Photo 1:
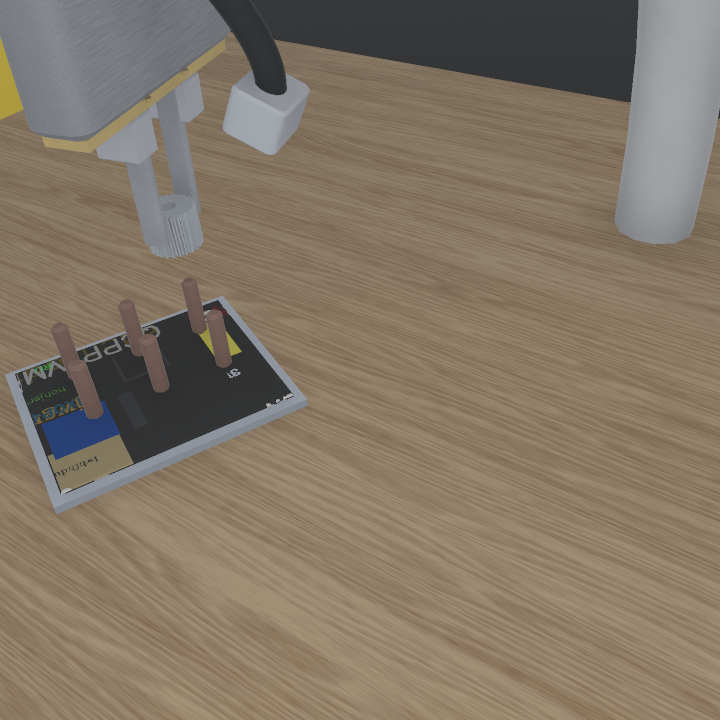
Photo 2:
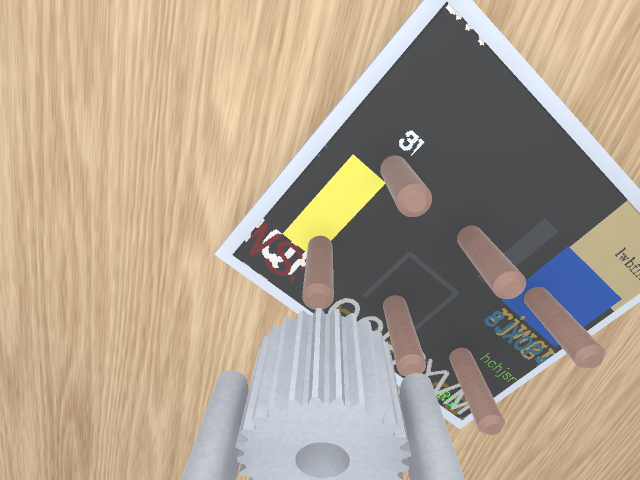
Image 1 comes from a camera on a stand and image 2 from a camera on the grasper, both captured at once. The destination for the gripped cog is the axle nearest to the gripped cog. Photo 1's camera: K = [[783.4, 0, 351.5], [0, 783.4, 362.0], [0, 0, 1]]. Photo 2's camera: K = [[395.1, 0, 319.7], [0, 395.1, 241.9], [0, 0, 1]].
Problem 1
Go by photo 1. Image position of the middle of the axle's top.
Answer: [188, 279]

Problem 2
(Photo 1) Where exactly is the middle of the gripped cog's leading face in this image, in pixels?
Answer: [177, 244]

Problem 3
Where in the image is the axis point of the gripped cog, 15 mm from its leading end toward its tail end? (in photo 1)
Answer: [170, 219]

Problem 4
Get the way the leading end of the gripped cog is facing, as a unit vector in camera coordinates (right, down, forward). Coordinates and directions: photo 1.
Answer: [0.09, 0.77, 0.63]

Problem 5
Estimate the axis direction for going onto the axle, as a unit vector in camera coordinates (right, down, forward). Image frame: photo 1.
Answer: [0.06, 0.76, 0.65]

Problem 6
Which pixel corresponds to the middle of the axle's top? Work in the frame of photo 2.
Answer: [317, 300]

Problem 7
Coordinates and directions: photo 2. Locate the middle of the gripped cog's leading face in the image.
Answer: [324, 363]

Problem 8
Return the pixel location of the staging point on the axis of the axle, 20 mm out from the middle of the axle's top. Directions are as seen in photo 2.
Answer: [315, 348]

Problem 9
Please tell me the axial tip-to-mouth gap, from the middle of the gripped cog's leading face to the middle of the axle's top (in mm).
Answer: 24.4

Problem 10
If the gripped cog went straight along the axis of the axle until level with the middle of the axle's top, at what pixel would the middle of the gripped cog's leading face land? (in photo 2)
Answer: [325, 301]

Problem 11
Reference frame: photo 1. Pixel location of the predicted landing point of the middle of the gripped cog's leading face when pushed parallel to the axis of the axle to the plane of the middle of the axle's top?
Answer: [186, 281]

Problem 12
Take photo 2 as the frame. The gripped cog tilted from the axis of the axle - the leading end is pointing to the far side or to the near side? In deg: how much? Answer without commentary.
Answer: 2.0 deg to the near side

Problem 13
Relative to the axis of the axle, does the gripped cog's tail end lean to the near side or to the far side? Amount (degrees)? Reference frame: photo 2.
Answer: 2.0 deg to the far side

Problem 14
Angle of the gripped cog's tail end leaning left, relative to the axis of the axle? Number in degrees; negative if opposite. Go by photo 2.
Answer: 0.2

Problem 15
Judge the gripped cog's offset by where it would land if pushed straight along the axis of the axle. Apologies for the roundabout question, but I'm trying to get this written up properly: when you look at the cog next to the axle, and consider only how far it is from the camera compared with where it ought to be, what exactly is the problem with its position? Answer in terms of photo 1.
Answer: It's too close to the camera

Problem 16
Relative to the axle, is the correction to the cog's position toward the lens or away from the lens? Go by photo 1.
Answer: Away from the lens

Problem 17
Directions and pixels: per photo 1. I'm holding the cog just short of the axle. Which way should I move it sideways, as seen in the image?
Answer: Right.

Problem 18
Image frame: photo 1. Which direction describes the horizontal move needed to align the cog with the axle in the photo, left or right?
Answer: Right
